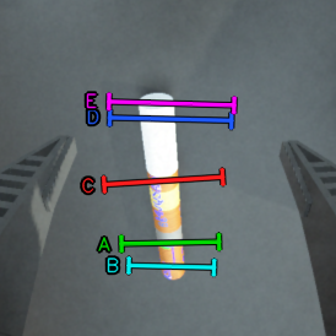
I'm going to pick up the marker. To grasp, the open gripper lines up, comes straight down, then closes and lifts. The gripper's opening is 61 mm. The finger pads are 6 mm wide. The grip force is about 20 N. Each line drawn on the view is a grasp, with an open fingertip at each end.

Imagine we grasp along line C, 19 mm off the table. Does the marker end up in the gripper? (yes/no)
no
